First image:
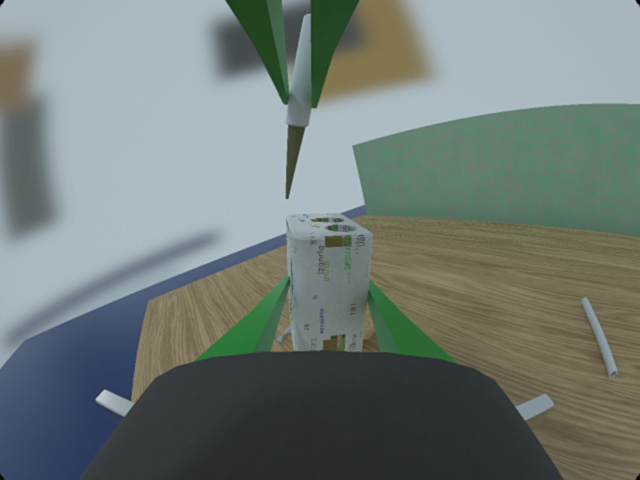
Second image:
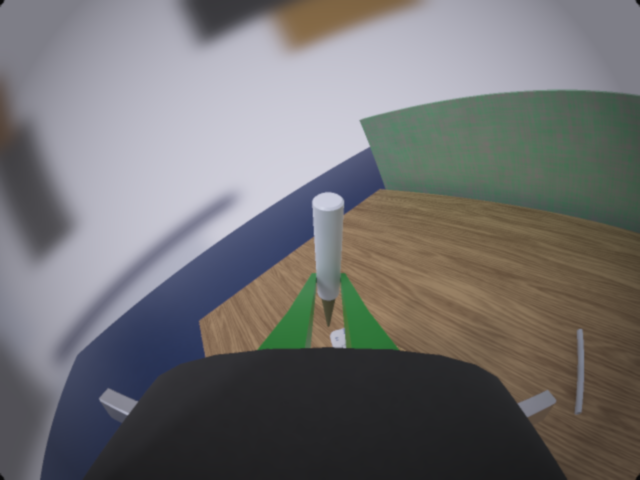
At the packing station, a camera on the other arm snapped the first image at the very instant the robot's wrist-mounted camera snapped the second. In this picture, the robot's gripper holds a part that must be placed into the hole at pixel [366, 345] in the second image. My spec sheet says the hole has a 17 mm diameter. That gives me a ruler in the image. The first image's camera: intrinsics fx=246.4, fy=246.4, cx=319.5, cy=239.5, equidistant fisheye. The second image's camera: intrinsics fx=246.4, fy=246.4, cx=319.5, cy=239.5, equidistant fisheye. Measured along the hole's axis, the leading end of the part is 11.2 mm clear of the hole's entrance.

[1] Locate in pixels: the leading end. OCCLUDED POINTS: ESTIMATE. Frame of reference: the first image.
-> (287, 198)

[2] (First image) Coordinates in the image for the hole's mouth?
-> (330, 219)

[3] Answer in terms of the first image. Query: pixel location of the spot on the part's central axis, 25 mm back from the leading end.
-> (291, 162)

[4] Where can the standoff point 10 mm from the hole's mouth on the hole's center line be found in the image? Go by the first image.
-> (330, 203)

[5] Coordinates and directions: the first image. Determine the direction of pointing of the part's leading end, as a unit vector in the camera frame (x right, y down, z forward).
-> [-0.16, 0.86, 0.49]

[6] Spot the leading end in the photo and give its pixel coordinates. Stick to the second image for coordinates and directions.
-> (328, 325)

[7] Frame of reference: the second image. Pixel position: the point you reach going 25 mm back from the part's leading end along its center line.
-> (328, 310)

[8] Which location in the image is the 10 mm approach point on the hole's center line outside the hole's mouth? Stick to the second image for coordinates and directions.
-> (365, 338)

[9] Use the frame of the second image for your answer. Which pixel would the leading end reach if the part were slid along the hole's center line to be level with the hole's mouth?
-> (330, 333)

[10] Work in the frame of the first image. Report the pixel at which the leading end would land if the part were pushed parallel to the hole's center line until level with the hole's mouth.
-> (287, 214)

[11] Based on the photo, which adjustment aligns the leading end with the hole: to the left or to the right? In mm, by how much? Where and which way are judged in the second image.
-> Right, 27.4 mm

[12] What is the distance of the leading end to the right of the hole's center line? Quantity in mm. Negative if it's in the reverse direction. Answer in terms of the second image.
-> -27.4

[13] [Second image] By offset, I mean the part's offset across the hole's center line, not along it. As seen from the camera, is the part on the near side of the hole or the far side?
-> far

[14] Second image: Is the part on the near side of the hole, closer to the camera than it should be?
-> No

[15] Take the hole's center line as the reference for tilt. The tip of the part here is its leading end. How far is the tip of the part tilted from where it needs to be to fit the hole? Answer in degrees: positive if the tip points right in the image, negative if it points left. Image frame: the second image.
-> -8°

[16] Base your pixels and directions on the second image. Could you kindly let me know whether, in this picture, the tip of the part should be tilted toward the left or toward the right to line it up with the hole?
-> The tip should be tilted toward the right.

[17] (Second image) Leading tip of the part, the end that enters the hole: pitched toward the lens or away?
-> Away
